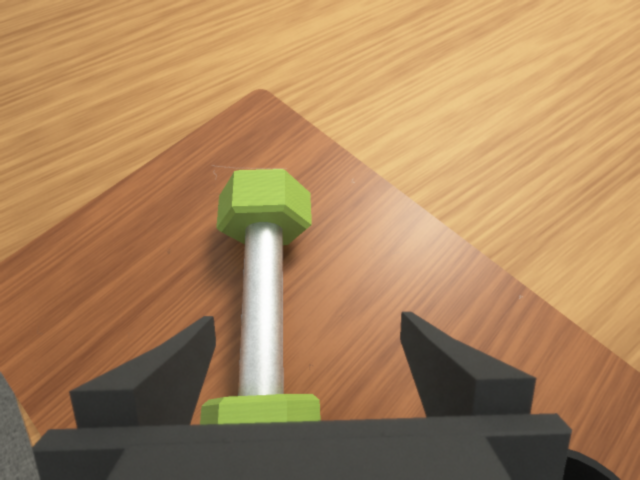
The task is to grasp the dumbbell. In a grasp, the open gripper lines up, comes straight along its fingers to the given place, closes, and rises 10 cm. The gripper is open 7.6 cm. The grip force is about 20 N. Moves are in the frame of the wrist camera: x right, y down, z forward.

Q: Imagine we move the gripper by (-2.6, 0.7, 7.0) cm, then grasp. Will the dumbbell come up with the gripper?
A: Yes

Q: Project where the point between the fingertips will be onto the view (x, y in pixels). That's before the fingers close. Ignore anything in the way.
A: (268, 310)
